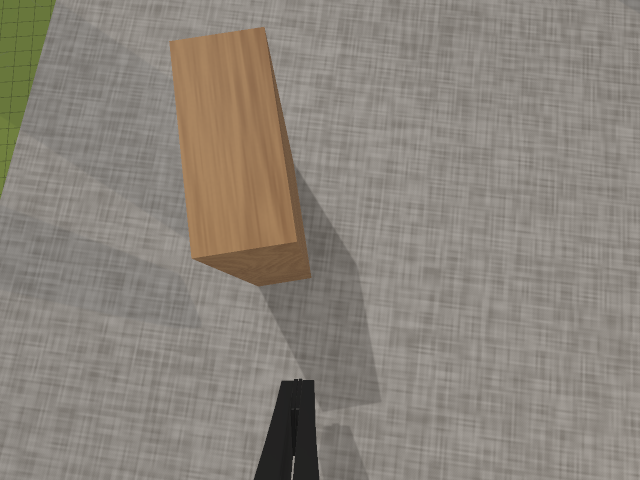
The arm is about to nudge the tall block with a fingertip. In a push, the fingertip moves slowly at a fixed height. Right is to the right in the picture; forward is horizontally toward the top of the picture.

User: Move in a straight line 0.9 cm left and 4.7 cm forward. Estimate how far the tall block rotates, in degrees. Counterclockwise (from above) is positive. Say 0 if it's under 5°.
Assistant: 0

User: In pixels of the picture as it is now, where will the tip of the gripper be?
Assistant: [274, 265]

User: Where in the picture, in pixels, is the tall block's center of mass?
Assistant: [260, 193]

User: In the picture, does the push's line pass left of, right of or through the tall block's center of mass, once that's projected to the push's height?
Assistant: Through it
